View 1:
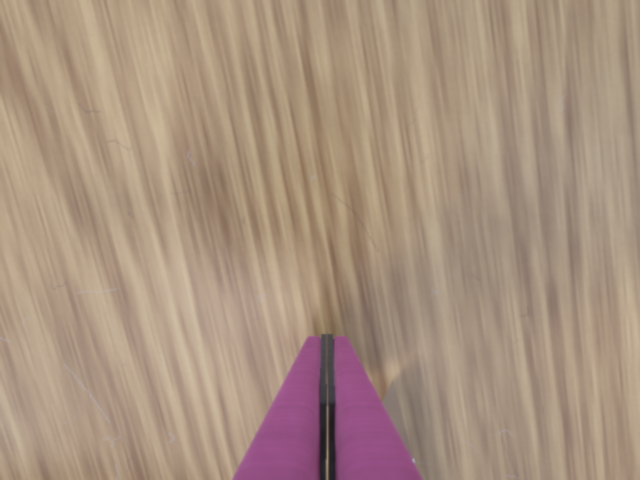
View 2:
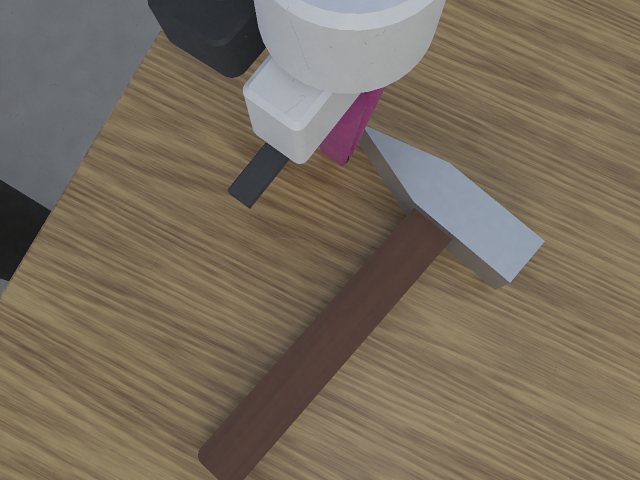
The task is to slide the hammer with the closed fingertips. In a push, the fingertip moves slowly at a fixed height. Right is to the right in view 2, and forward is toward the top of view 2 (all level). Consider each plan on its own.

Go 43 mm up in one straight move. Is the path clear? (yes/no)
yes

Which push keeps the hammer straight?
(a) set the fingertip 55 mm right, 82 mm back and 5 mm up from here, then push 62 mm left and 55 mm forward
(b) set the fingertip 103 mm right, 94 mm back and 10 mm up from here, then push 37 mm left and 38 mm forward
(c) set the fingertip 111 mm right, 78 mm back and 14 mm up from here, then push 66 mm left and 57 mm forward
(b)

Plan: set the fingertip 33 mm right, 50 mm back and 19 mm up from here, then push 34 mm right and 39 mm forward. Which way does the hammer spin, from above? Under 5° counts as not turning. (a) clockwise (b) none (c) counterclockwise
a

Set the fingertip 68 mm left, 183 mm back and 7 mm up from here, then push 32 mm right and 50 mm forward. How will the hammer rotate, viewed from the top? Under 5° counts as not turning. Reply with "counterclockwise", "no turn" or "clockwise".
no turn

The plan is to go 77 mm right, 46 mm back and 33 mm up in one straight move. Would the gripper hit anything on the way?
Yes

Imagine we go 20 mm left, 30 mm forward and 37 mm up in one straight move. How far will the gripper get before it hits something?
All the way

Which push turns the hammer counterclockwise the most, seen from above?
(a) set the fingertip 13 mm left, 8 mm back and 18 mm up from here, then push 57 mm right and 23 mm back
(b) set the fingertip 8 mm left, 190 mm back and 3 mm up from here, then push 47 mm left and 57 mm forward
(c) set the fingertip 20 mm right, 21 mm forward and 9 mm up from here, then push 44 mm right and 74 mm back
(c)
